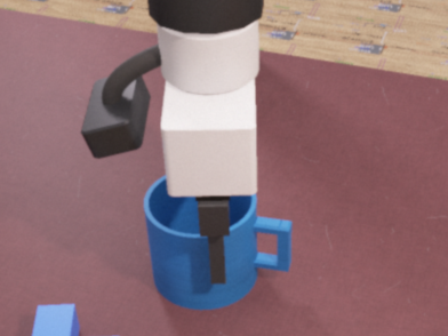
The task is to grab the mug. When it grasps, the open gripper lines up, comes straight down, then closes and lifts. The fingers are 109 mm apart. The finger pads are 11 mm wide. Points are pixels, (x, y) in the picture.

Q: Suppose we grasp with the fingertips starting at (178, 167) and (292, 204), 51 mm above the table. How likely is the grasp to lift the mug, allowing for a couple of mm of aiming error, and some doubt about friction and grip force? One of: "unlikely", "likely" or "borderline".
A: unlikely
